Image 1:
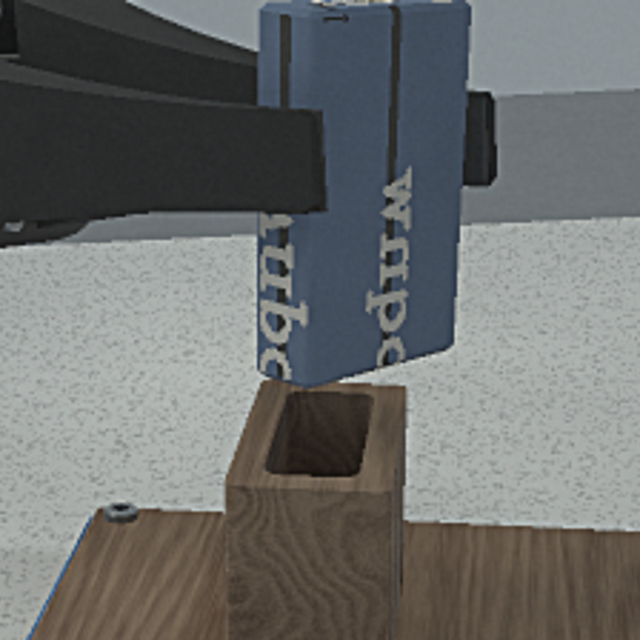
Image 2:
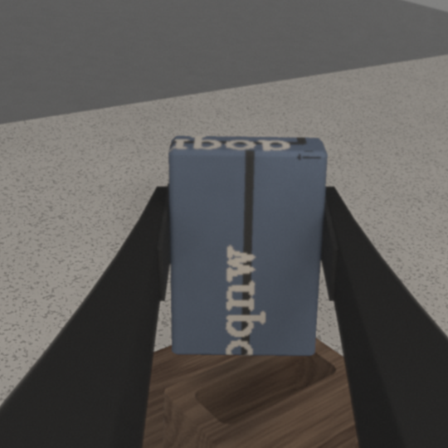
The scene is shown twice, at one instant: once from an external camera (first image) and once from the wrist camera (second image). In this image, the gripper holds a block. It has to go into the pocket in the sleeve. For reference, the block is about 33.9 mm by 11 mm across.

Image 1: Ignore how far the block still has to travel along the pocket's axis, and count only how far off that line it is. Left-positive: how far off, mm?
-5 mm
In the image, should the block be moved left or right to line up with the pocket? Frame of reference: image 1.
Left
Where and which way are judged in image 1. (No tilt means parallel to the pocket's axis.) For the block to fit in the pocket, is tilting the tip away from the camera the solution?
Yes
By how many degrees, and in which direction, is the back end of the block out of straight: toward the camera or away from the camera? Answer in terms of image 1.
2°, away from the camera
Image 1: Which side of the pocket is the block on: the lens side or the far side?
the far side
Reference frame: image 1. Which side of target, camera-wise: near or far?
Far.
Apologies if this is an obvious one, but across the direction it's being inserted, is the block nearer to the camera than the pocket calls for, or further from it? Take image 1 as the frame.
further
